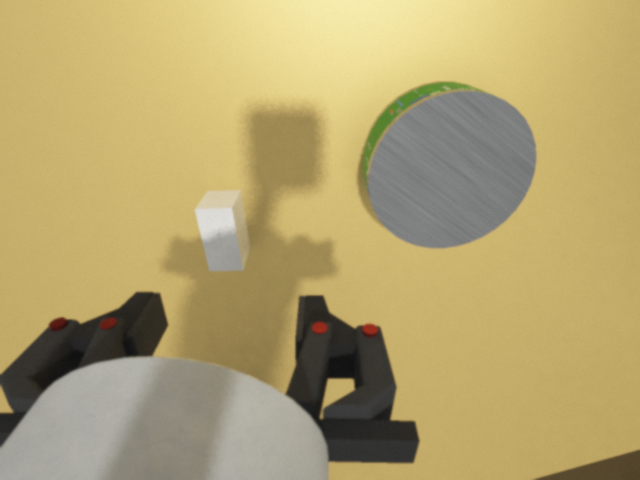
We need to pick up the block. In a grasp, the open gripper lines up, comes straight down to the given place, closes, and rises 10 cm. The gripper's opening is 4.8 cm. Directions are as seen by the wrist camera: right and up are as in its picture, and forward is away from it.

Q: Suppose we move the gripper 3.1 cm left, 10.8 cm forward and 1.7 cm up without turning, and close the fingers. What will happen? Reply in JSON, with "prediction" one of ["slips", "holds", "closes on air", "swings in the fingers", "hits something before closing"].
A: {"prediction": "holds"}

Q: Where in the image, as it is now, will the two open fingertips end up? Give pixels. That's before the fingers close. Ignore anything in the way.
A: (187, 252) and (260, 253)

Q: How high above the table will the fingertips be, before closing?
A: 1.3 cm

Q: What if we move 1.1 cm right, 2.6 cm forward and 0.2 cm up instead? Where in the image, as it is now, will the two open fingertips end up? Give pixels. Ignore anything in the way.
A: (215, 291) and (327, 294)

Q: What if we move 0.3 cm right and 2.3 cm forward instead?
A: (195, 298) and (309, 300)

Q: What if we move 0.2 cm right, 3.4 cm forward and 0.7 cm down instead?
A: (201, 310) and (307, 312)

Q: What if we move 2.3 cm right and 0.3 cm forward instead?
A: (232, 307) and (363, 309)
